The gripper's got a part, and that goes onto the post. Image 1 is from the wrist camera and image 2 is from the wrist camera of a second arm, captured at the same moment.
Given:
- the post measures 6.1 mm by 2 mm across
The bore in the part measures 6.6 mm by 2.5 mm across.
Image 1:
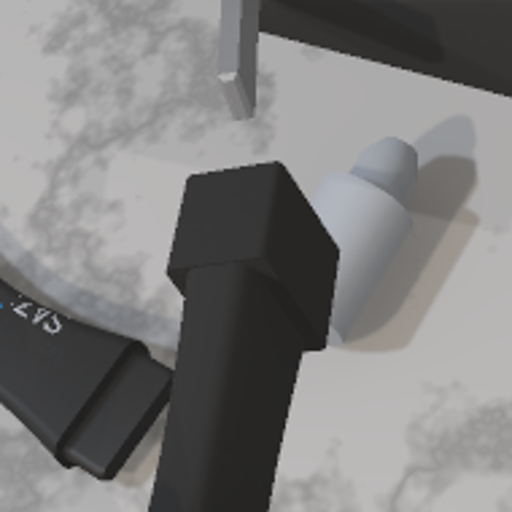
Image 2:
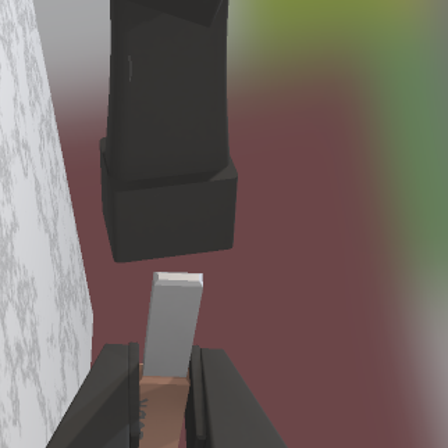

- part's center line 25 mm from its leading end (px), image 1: (219, 456)
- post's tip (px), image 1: (235, 100)
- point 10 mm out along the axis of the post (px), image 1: (231, 175)
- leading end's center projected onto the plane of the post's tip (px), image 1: (267, 116)

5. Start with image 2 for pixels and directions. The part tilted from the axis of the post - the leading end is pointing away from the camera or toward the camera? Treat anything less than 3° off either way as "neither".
toward
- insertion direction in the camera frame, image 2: [-0.01, 0.74, 0.67]

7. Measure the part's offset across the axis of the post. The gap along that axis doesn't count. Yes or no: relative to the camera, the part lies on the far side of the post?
No

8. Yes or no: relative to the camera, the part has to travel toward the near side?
No
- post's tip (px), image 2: (178, 276)
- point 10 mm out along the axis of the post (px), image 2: (186, 226)
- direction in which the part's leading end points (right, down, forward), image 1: [0.24, -0.71, 0.66]
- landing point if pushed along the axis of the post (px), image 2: (157, 292)
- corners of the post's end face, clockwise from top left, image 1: (223, 81), (233, 80), (248, 118), (237, 120)
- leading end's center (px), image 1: (264, 212)
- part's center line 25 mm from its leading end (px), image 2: (167, 45)

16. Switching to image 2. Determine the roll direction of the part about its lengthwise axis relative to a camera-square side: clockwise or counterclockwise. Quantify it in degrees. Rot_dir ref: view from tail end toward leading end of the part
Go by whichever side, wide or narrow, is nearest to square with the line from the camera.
counterclockwise, 12°

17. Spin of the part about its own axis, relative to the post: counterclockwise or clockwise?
counterclockwise

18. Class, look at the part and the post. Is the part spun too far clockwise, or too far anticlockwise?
anticlockwise
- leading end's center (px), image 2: (165, 228)
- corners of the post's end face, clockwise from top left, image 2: (158, 272), (198, 274), (199, 280), (158, 279)
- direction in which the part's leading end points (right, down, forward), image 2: [0.05, 0.83, 0.56]

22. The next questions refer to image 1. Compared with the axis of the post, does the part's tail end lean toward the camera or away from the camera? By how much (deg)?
away, 6°

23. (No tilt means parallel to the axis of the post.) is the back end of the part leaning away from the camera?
yes
